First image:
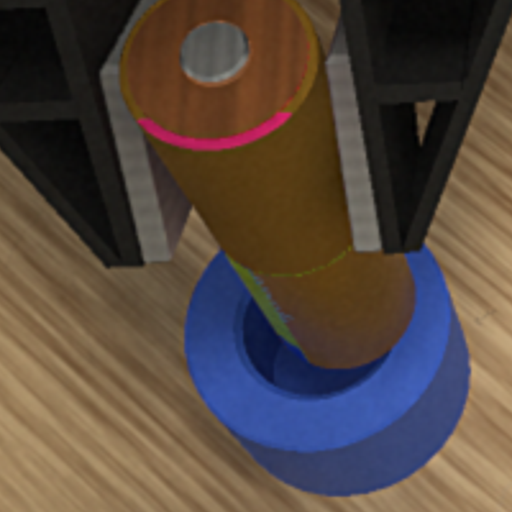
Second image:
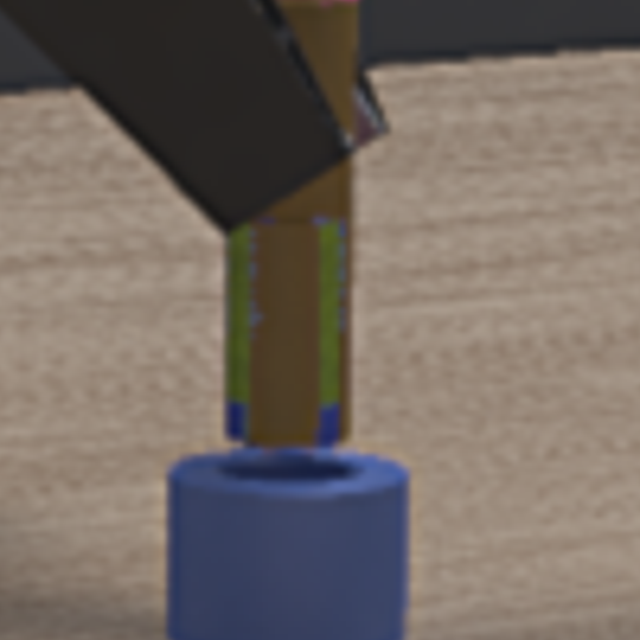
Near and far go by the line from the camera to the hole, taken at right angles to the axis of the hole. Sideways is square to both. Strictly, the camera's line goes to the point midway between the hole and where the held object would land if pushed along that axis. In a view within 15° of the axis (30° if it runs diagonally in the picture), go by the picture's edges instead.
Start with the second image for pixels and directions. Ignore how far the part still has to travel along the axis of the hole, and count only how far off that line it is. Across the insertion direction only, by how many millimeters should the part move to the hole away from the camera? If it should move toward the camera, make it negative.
-3.4 mm
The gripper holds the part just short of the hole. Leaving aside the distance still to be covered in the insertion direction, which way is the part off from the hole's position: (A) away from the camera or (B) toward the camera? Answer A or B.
A
